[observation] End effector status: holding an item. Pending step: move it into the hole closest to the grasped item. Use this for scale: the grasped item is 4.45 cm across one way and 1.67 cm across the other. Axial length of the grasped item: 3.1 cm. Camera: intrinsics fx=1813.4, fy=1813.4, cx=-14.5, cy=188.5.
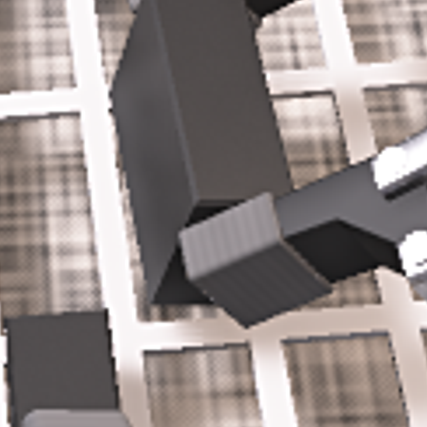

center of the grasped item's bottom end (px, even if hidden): (173, 197)
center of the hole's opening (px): (173, 207)
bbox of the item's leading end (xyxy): [111, 98, 239, 305]
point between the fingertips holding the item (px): (181, 143)
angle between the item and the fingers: 48°
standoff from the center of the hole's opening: 3.5 mm
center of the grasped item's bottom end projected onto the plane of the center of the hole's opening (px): (172, 209)
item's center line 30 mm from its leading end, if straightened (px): (181, 91)

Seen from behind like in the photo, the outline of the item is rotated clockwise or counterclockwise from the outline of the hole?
counterclockwise

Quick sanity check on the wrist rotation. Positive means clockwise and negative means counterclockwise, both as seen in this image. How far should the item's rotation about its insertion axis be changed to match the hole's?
3°

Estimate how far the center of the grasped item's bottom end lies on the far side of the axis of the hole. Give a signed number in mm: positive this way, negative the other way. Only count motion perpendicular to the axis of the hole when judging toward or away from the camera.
-0.4

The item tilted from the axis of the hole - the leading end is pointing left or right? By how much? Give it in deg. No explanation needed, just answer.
left, 11°

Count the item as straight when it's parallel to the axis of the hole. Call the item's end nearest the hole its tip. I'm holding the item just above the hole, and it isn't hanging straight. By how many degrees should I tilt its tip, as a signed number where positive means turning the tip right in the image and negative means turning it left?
11°

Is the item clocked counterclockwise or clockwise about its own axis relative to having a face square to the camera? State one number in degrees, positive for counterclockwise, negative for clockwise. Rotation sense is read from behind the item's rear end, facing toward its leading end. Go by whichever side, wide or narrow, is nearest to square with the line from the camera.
29
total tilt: 12°
